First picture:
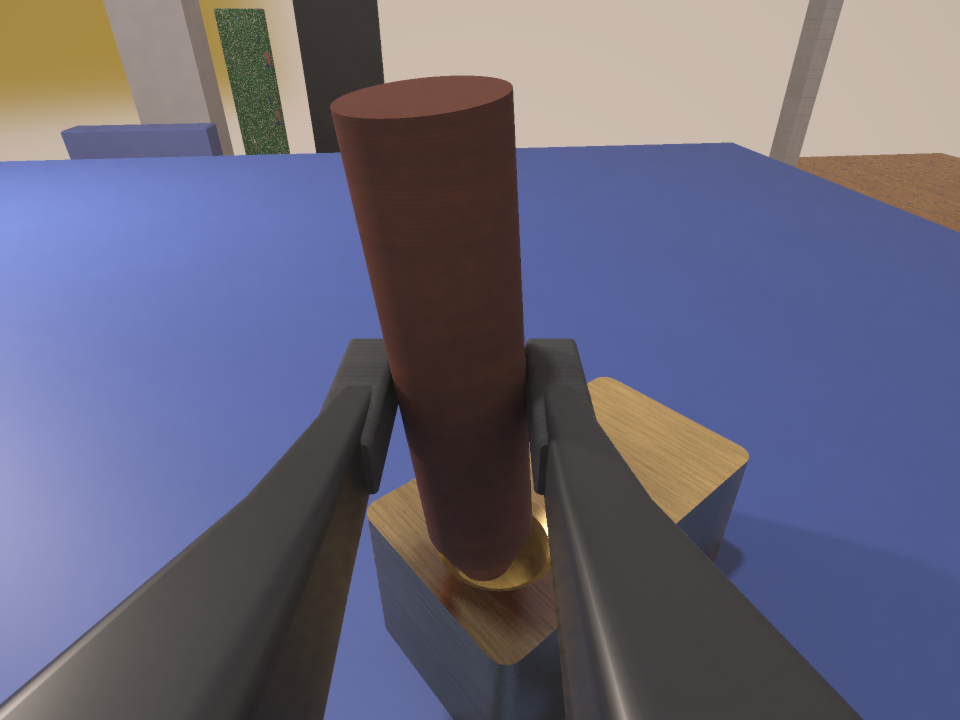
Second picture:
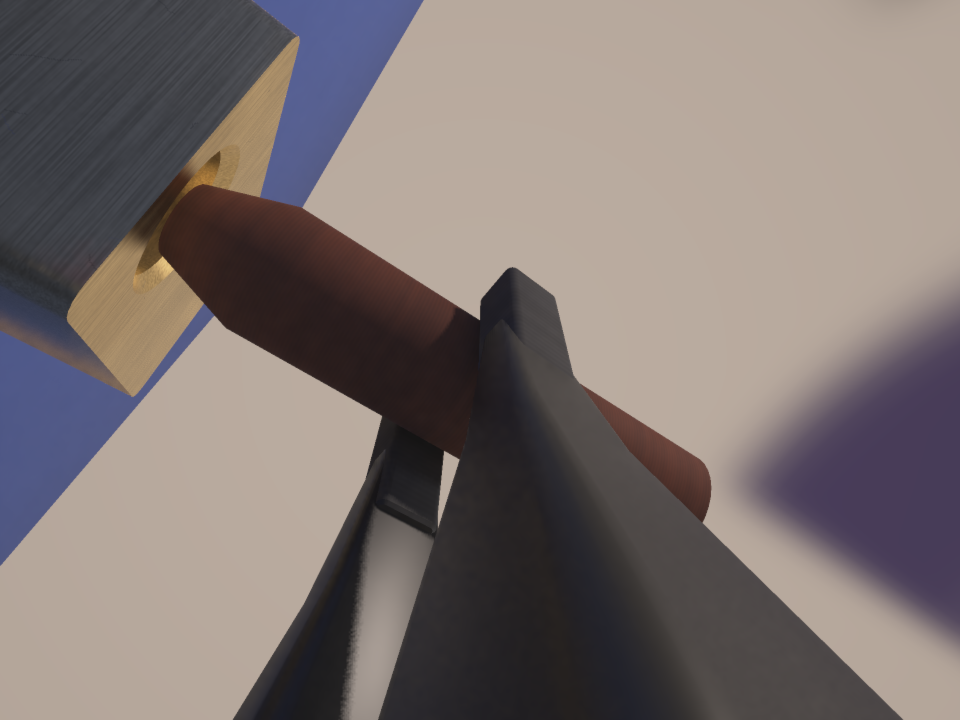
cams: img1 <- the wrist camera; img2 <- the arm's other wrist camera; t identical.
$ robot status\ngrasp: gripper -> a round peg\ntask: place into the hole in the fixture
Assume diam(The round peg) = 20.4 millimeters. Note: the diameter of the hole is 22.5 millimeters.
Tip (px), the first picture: [484, 555]
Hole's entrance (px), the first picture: [497, 537]
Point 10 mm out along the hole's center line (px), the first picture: [498, 504]
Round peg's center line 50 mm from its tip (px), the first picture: [458, 363]
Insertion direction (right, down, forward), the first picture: [0.00, 0.85, 0.53]
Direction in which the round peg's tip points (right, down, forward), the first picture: [0.08, 0.80, 0.60]
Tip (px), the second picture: [185, 220]
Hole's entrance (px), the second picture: [189, 220]
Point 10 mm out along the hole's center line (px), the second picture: [251, 258]
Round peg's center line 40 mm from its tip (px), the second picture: [429, 366]
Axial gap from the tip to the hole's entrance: 0.8 mm
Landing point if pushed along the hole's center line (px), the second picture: [179, 216]
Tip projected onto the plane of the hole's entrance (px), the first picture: [484, 558]

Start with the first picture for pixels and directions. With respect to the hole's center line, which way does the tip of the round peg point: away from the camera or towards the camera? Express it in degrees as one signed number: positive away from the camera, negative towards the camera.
5

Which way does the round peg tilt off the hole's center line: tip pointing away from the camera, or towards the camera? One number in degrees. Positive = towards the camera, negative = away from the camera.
-5

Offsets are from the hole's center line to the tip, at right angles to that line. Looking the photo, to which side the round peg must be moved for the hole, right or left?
Right

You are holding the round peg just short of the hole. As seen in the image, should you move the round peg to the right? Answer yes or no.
Yes

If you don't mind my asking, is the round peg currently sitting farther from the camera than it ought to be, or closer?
closer

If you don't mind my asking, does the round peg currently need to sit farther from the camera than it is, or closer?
farther

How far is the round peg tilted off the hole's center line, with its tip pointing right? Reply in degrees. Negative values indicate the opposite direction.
4

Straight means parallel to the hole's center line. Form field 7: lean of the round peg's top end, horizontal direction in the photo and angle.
Left, 4°
